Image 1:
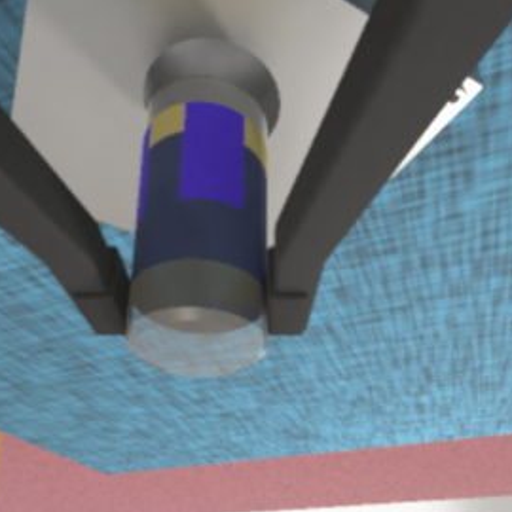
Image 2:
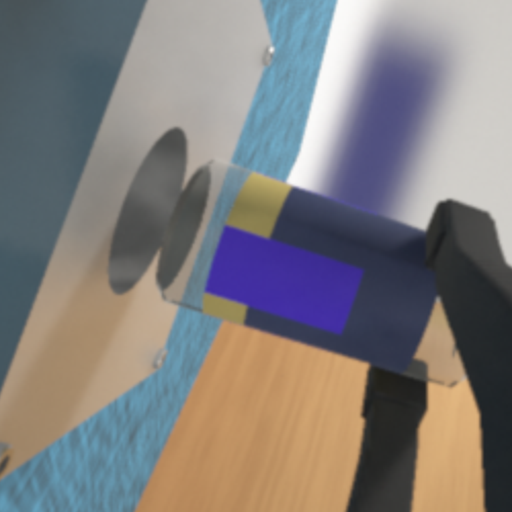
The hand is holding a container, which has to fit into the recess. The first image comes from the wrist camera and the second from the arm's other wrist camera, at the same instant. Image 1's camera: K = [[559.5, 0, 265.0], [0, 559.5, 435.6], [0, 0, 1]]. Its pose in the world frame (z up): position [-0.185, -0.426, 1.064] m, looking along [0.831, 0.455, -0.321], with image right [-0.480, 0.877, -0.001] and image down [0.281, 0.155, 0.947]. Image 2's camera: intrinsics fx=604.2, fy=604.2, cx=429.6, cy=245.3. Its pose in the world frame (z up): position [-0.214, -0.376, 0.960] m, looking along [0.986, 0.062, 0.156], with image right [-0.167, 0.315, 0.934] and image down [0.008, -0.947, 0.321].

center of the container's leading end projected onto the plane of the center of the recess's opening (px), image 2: [150, 216]

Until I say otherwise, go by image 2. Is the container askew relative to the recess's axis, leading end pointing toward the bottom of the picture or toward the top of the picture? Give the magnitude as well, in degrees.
down, 0.2°
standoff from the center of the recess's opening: 7.8 mm
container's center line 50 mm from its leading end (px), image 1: [200, 274]
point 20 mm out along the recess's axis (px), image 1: [210, 159]
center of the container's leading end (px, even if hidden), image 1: [206, 126]
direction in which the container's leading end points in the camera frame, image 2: [-0.93, -0.32, -0.16]
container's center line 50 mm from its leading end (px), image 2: [390, 294]
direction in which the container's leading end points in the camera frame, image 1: [0.00, -0.95, 0.32]
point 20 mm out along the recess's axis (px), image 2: [238, 239]
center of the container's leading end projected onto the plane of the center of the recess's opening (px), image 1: [207, 105]
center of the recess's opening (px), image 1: [212, 105]
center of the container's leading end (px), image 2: [185, 227]
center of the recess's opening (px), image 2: [151, 211]
